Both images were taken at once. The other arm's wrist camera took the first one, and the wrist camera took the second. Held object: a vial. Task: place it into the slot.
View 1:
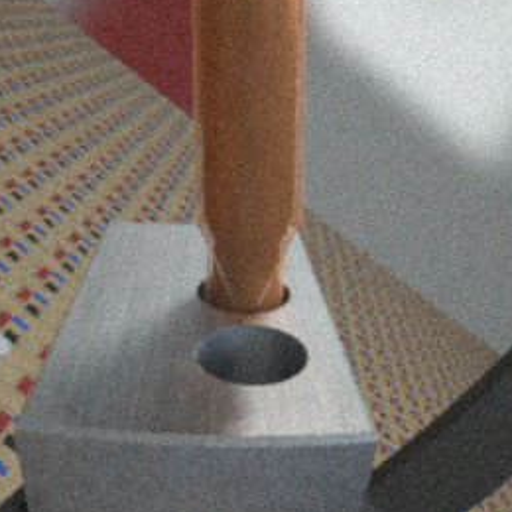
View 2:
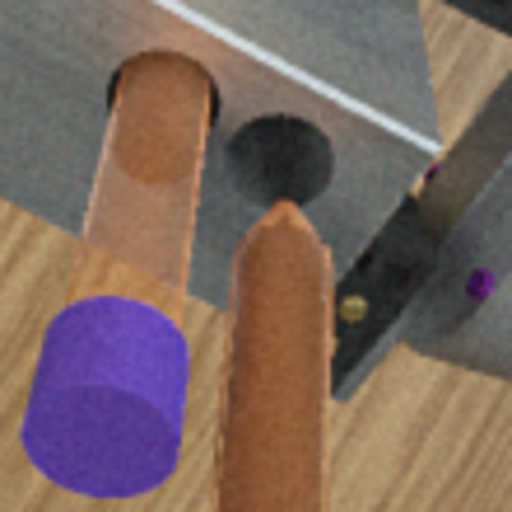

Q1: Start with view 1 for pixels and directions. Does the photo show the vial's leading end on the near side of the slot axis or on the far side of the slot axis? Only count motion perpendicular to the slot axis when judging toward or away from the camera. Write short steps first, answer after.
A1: View 1: tip at (247, 302), slot at (251, 352)
View 2: tip at (284, 210), slot at (279, 162)
Let g be the gap along the axis, d the offset away from view 1's camera, and s the offset to the right in view 1
s ≈ -0.8 mm
In view 1 it looks 5.1 mm out along the axis: 0.84 g + 0.55 d = 5.1
In view 2 it looks 5.0 mm out along the axis: 0.53 g - 0.49 d - 0.69 s = 5.0
Solving: g = 7.0 mm, d = -1.5 mm
Answer: Near side

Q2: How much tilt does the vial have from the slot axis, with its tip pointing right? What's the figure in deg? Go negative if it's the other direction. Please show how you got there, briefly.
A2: Tip at (247, 302)
20 mm back along its center line: (248, 104)
If it were straight, that would be at (259, 104)
The difference has a component of 11.1 px left
At about 11.07 px/mm, that's 11.1 / 11.07 = 1.0 mm
Its rear end leans asin(1.0 / 20) = 3° that way, so its tip points right
Answer: 3
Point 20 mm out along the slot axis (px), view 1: (264, 175)
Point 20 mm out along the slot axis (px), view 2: (276, 272)
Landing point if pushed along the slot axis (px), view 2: (285, 174)
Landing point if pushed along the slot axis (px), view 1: (243, 359)
